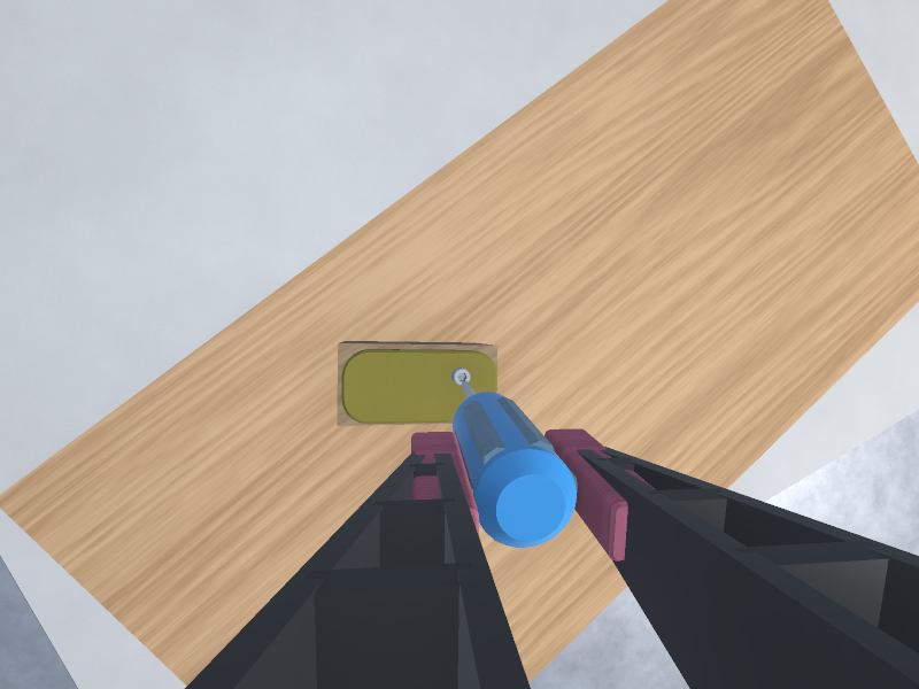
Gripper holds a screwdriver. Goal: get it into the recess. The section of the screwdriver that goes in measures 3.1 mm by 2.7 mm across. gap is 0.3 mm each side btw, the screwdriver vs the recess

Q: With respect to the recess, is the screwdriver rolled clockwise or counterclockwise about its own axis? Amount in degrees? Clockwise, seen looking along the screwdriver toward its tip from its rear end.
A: Hard to tell from this view: probably between 23° clockwise and 11° counterclockwise. A closer look or another angle would help.
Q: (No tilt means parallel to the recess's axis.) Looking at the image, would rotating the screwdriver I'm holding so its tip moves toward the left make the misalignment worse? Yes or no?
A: No
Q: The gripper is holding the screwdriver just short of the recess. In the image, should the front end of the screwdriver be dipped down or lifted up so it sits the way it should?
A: down
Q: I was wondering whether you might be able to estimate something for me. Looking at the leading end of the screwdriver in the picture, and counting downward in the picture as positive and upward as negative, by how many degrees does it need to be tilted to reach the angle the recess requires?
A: +6°
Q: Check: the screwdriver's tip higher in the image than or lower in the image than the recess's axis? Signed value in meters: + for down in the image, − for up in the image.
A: 0.0019
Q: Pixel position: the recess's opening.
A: (462, 377)
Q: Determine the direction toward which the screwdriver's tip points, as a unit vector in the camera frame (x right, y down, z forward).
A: [-0.11, -0.13, 0.98]
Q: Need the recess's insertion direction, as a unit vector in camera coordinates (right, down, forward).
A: [-0.19, -0.03, 0.98]
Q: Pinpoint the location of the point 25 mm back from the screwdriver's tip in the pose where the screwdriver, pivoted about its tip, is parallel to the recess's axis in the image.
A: (482, 394)
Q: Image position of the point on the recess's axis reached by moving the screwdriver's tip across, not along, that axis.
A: (466, 379)
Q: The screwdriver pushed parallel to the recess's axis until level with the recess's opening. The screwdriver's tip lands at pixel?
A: (460, 382)
